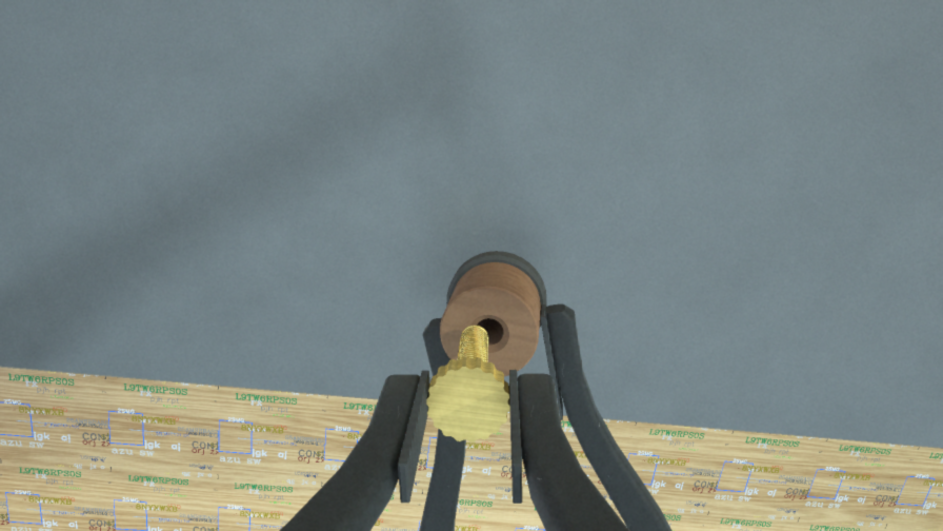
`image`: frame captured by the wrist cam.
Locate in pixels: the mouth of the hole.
(488, 334)
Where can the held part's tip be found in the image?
(474, 337)
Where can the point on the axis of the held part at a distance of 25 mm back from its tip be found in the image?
(469, 393)
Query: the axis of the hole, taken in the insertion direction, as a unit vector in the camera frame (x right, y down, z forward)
[0.12, -0.30, 0.95]
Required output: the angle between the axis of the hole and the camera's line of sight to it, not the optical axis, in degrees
23°
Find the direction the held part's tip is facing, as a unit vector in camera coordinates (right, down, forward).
[0.04, -0.30, 0.95]
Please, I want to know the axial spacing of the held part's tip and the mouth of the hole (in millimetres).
2 mm
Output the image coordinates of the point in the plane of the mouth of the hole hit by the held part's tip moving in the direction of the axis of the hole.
(475, 334)
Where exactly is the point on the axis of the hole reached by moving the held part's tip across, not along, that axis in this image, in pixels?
(487, 337)
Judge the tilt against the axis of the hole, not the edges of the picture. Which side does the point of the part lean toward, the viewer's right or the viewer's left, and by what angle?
The viewer's left, 4°
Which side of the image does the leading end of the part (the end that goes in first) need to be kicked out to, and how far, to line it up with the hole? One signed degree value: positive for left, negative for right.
-4°
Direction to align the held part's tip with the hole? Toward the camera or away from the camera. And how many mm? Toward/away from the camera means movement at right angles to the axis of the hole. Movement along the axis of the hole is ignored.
toward, 1 mm
